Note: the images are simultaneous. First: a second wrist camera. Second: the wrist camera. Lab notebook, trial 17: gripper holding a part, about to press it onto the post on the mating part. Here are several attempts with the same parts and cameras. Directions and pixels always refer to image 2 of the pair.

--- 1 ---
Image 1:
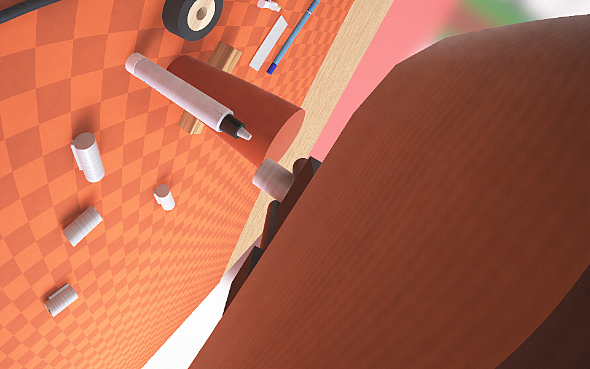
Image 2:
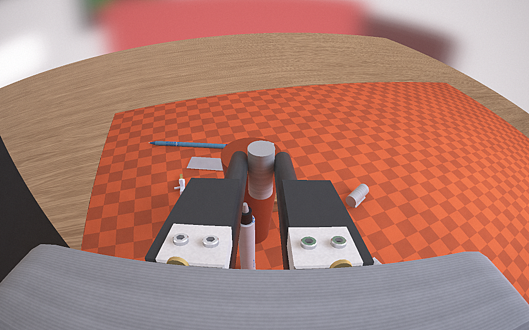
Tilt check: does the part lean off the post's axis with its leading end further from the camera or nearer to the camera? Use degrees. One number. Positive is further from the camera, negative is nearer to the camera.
0
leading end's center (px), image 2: (260, 191)
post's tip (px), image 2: (244, 204)
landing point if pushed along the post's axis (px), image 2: (260, 206)
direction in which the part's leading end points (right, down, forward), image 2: [-0.02, 0.78, 0.62]

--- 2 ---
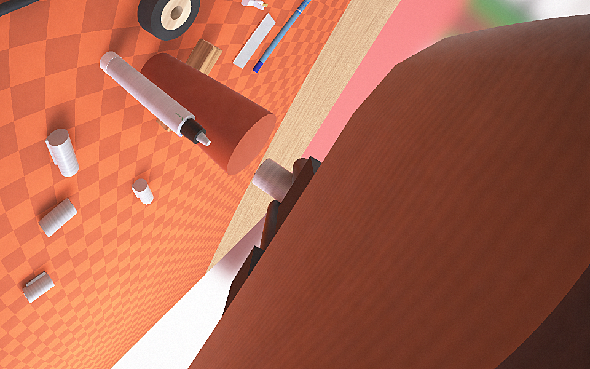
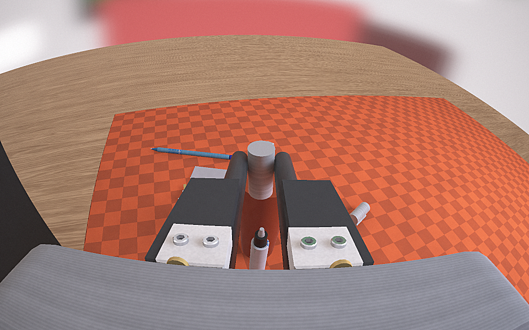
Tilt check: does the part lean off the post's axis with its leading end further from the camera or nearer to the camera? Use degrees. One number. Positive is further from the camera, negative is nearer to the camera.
1
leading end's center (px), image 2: (260, 191)
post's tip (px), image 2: (261, 229)
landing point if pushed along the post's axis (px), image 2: (257, 220)
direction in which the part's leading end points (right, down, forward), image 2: [-0.02, 0.78, 0.62]
